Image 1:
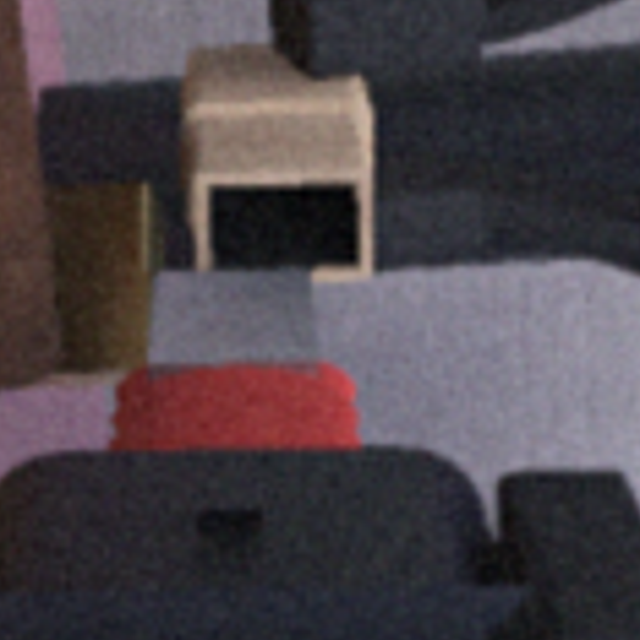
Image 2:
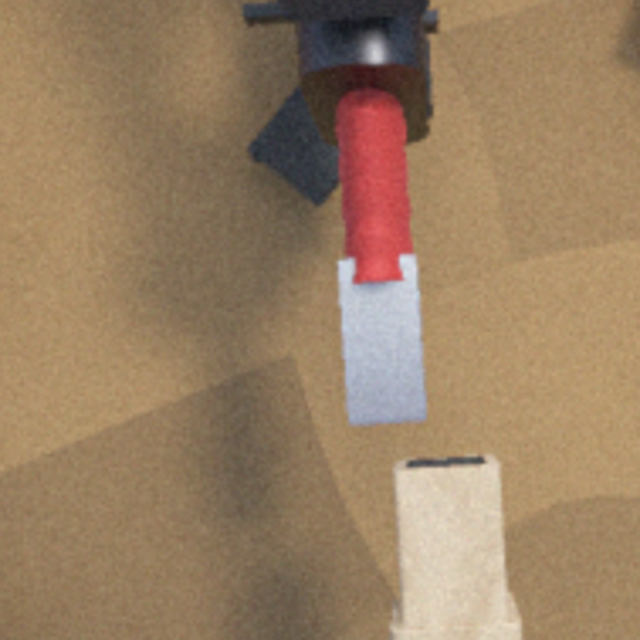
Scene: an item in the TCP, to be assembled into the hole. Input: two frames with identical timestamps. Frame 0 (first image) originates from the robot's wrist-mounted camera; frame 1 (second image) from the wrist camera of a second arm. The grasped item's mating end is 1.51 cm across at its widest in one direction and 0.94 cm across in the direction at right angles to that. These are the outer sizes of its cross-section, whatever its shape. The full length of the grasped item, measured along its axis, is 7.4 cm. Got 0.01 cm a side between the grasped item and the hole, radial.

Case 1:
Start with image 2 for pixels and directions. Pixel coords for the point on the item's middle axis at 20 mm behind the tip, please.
(380, 266)

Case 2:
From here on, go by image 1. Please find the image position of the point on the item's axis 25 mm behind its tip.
(234, 436)

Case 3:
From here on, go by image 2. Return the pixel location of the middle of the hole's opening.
(446, 462)

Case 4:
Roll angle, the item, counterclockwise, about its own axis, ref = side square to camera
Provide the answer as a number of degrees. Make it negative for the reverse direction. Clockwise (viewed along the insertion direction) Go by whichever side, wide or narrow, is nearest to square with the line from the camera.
-3

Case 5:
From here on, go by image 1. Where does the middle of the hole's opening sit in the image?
(284, 227)

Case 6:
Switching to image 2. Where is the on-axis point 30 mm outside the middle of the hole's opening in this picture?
(432, 218)

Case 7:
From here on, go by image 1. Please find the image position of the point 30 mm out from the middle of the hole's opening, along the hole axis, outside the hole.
(297, 360)

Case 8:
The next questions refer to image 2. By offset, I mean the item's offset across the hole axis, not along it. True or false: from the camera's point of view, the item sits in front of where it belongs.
False

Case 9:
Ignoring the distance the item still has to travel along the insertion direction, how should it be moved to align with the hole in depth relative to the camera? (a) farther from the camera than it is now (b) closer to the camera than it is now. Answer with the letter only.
b

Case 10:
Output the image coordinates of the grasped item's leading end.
(390, 422)

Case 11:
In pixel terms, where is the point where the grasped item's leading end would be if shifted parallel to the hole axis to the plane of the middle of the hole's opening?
(392, 462)

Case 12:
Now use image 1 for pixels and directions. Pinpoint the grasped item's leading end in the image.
(235, 311)

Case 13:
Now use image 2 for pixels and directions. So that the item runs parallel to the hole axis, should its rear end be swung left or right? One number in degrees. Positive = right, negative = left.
0

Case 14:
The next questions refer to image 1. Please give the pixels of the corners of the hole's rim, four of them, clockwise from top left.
(206, 185), (359, 181), (360, 268), (210, 272)

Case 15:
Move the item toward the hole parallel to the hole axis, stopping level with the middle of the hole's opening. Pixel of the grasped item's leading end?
(234, 289)

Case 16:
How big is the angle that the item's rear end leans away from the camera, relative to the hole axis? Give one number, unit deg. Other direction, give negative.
0
